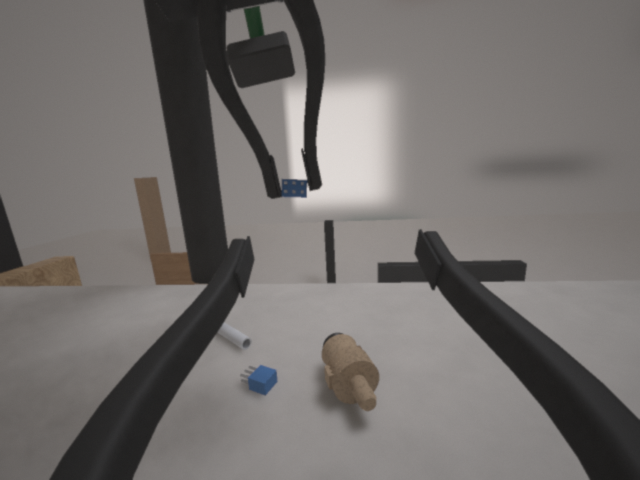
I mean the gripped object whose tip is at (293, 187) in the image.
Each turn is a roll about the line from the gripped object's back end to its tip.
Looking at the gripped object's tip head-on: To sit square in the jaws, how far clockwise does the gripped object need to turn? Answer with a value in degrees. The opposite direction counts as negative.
-13
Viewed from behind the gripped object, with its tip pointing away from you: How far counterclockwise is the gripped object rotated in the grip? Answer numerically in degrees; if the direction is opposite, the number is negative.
13
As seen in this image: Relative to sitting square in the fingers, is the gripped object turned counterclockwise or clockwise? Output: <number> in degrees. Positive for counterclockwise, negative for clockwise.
-13
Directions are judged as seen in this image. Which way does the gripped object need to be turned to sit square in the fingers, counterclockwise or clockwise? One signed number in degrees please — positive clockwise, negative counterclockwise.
-13
